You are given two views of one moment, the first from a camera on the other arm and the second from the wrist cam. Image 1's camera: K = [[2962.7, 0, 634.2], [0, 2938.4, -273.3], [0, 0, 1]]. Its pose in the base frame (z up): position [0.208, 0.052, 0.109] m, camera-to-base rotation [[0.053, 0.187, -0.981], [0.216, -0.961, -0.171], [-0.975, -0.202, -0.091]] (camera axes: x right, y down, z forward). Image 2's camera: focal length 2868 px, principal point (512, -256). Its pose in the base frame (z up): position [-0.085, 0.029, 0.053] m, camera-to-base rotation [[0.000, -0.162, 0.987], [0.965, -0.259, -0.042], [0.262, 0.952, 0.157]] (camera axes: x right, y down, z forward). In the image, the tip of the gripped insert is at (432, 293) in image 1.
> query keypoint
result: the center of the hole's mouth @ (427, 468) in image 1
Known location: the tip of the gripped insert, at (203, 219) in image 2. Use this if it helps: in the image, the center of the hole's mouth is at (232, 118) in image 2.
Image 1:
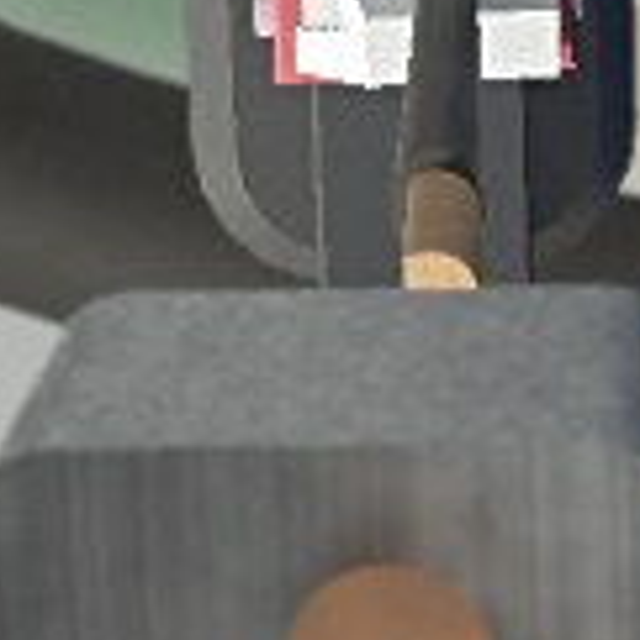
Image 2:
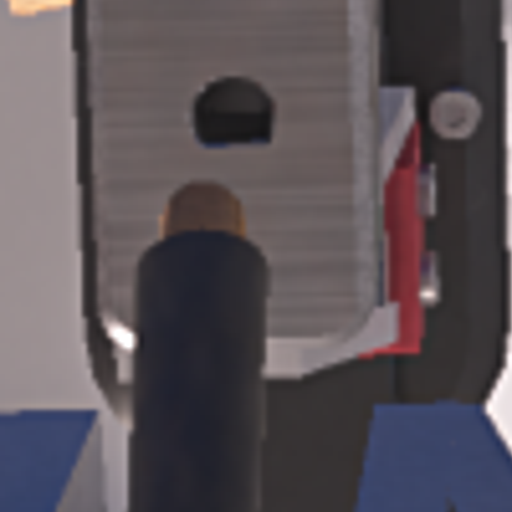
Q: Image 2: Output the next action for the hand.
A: Swing the gripped insert's tail end 5° left and 3° toward the top of the picture, pivoting on its tip. Move the gripped insert 2 mm toward the top of the picture. Then slide it straight in.

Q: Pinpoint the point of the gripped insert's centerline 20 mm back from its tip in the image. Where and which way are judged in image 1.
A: (441, 126)

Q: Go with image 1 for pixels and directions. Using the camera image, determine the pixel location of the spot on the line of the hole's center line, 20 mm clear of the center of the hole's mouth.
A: (463, 288)

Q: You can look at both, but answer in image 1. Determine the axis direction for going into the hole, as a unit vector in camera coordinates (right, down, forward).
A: [-0.02, 0.20, -0.98]

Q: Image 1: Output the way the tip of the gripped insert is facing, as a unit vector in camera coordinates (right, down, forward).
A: [0.04, 0.28, -0.96]

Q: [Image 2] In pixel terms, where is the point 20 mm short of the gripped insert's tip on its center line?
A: (199, 342)

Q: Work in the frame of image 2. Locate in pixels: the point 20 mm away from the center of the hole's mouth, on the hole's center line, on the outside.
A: (201, 195)

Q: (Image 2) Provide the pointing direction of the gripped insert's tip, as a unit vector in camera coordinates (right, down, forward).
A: [-0.10, -0.15, 0.98]

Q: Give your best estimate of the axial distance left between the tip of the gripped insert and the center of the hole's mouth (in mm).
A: 19

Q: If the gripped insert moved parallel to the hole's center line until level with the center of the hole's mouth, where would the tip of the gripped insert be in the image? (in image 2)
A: (233, 141)

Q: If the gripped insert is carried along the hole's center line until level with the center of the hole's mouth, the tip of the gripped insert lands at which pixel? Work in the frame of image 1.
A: (392, 469)

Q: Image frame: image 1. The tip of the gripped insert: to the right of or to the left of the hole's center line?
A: Left

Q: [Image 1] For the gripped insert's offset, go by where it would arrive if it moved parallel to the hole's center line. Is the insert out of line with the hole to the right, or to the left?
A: left
